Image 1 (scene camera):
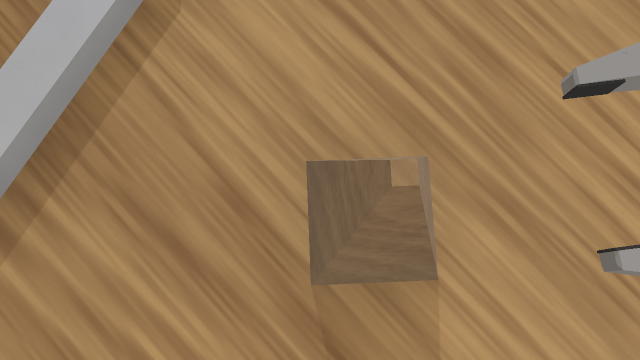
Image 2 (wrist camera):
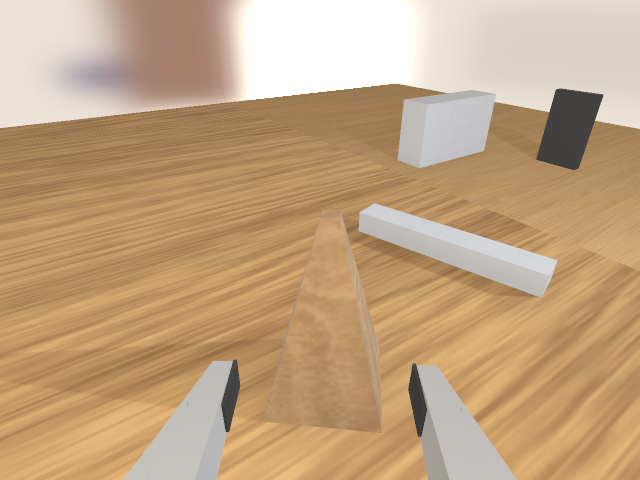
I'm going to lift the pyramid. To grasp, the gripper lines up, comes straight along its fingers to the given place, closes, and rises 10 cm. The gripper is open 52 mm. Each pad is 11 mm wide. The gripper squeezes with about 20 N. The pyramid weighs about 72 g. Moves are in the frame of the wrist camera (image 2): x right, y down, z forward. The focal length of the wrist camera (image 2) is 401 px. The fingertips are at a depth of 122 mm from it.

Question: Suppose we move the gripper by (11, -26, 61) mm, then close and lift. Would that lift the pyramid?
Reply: Yes.

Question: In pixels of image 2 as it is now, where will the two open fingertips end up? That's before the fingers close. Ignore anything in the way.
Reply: (289, 271) and (404, 273)

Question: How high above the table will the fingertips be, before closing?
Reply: 67 mm

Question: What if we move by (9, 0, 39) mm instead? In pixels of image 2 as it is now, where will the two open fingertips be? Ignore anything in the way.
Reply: (281, 340) and (411, 343)
